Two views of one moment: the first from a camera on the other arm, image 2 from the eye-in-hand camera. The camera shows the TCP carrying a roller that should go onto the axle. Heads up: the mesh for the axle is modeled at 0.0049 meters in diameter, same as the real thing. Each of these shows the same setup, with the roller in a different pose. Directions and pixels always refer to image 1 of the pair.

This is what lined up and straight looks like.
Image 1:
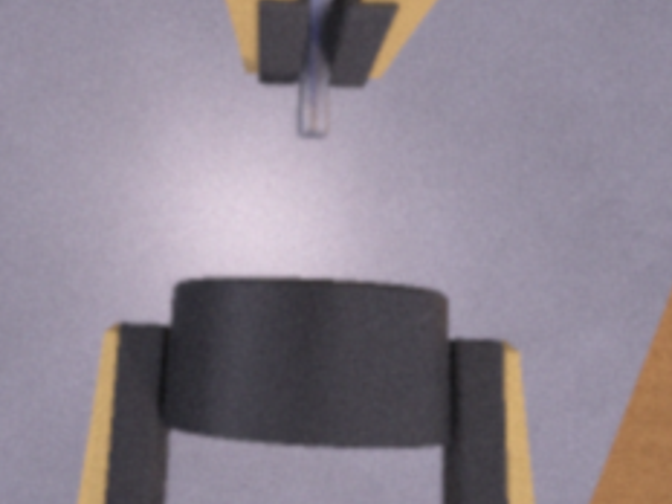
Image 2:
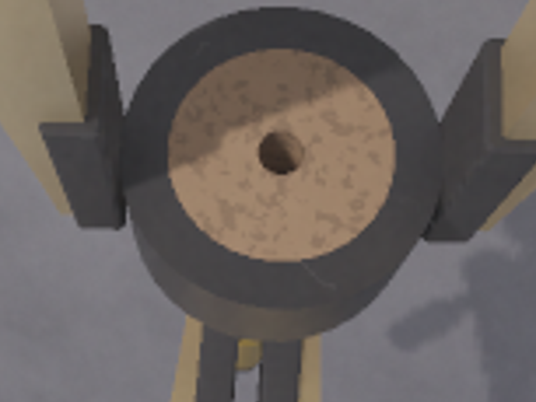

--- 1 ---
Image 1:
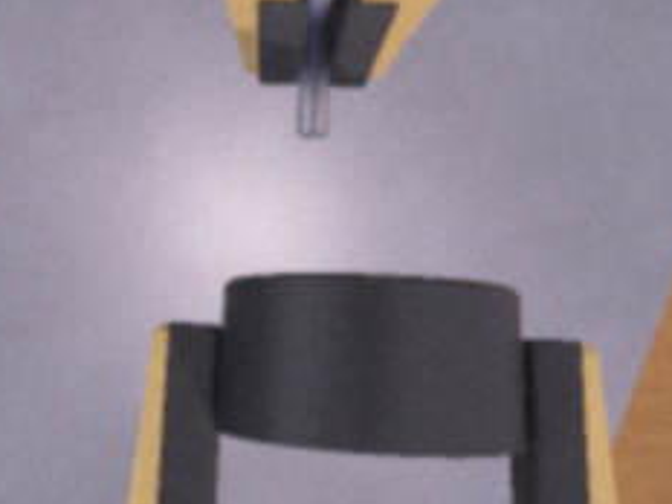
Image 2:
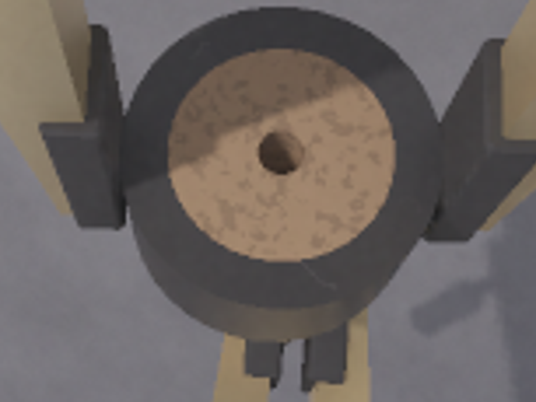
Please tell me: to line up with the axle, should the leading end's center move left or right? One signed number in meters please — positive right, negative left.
-0.008
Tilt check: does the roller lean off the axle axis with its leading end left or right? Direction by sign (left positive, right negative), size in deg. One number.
0
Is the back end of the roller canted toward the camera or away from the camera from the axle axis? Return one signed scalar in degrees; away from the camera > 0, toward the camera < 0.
0
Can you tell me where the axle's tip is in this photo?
x=312, y=135
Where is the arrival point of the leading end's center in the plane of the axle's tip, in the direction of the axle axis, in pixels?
x=369, y=125
